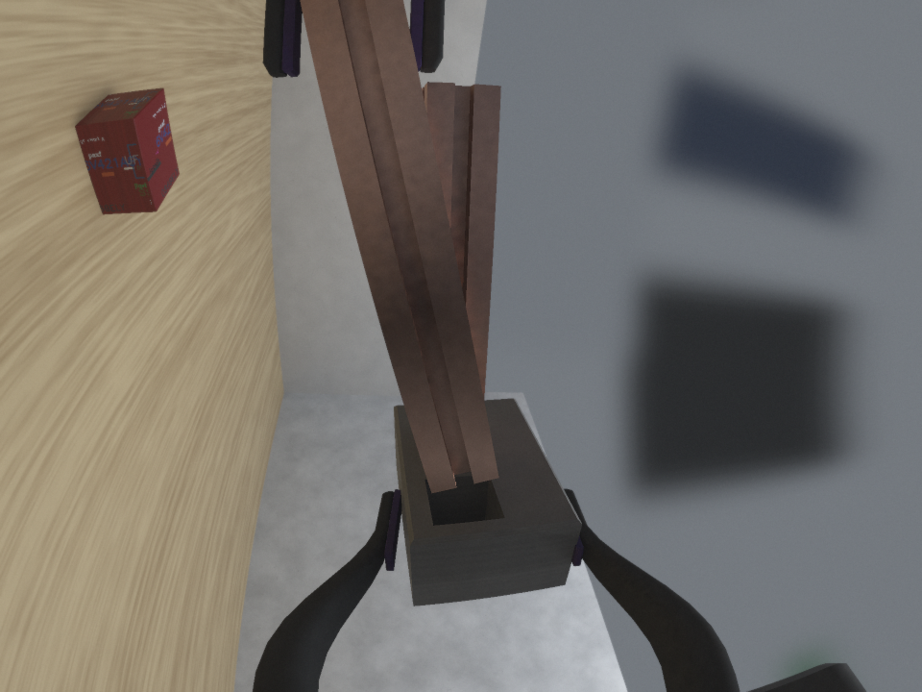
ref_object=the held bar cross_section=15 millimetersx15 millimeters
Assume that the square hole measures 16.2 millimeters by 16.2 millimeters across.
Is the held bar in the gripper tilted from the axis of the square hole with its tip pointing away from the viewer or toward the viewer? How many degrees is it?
Away, 4.7 degrees
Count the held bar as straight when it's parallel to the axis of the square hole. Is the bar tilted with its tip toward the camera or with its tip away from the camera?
It's tilted 4.7° with its tip away from the camera.
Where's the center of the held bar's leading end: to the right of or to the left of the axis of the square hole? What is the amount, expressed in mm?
Left, 0.9 mm
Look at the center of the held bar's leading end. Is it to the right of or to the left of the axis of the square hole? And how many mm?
Left, 0.9 mm
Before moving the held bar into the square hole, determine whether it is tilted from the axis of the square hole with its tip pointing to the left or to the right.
Right
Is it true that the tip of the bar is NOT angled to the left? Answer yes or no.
yes
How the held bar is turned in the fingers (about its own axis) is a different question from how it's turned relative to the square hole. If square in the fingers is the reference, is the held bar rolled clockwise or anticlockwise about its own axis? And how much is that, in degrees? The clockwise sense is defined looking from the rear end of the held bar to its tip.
Anticlockwise, 0.3 degrees
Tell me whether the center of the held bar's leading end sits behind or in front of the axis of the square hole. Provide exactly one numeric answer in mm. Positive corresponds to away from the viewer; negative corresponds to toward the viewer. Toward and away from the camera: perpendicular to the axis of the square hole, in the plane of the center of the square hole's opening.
2.3
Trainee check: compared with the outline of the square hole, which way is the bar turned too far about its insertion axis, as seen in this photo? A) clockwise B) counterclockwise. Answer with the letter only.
A
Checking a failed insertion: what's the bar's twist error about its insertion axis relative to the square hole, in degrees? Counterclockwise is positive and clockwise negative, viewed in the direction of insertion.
-2.4°
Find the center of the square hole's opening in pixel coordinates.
(463, 498)
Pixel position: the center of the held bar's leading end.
(460, 463)
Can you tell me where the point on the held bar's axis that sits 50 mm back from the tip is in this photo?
(409, 254)
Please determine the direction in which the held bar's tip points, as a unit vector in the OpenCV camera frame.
[0.18, 0.86, 0.47]
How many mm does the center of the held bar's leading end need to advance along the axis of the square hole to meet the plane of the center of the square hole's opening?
8.7 mm
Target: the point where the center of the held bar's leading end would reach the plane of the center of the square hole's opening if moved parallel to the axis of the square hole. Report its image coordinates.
(459, 491)
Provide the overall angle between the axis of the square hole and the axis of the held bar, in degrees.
13.1 degrees
